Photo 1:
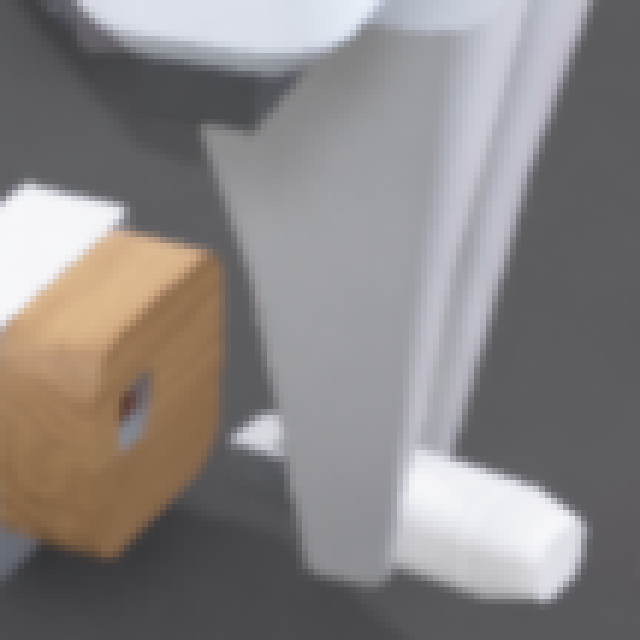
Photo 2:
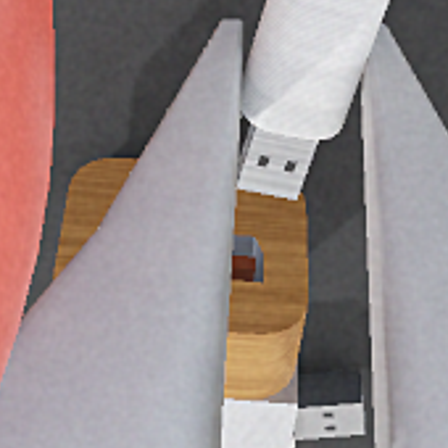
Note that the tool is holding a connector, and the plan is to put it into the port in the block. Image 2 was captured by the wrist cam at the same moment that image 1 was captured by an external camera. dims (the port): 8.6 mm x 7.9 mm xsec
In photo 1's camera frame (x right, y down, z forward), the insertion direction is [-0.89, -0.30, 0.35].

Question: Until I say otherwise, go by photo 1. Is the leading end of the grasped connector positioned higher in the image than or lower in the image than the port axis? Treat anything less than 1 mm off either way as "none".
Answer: lower
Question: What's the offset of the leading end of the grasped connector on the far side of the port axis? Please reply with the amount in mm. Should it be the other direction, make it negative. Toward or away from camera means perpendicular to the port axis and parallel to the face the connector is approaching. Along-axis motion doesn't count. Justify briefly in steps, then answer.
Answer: Photo 1: leading end at [245, 453], port at [133, 413]
Photo 2: leading end at [266, 174], port at [232, 257]
Let g be the gap along the axis, d the offset away from photo 1's camera, and s the offset downward in photo 1
s ≈ 1.3 mm
In photo 1 it looks 13.8 mm out along the axis: 0.92 g + 0.39 d = 13.8
In photo 2 it looks 2.8 mm across the axis (right is positive): -0.9 d + 0.44 s = 2.8
Solving: g = 16.0 mm, d = -2.5 mm
Answer: -2.5
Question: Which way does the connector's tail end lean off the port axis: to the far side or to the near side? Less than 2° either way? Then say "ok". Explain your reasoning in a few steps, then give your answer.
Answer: Leading end at [245, 453]
30 mm back along its center line: [467, 528]
If it were straight, that would be at [482, 514]
The difference has a component of 9.0 px to the near side
At about 2.79 px/mm, that's 9.0 / 2.79 = 3.2 mm
Its tail end leans asin(3.2 / 30) = 6° that way, so its leading end points to the far side
Answer: near side
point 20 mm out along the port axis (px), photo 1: [286, 452]
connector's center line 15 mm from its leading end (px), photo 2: [295, 90]
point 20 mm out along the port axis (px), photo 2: [249, 149]
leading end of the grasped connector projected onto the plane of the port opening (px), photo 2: [252, 259]
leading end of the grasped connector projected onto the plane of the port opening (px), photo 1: [123, 422]
